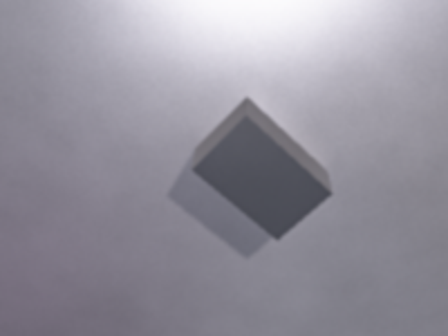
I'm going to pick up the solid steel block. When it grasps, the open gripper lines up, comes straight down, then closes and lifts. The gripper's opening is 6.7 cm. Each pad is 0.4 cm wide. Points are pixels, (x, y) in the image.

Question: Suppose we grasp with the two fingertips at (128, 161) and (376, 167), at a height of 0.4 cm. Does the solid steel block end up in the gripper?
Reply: Yes
